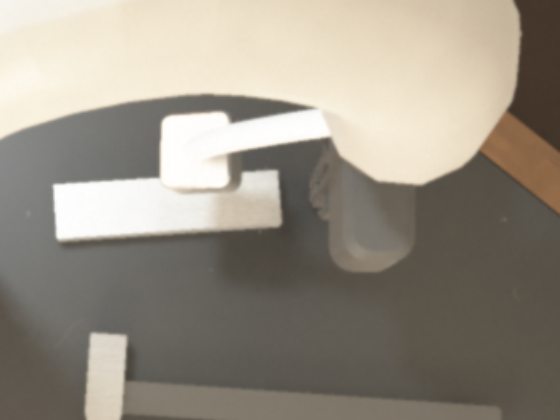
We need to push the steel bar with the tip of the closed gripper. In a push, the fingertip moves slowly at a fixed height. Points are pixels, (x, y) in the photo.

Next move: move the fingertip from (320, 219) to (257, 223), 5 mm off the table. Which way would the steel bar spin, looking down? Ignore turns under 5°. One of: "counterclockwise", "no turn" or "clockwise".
no turn
